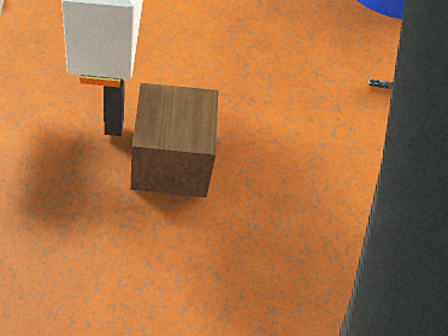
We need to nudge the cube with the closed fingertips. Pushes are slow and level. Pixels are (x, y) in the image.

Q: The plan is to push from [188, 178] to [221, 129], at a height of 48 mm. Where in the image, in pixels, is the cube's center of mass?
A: [173, 140]

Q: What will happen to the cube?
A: It slides, and turns counterclockwise by about 40° (seen from above).
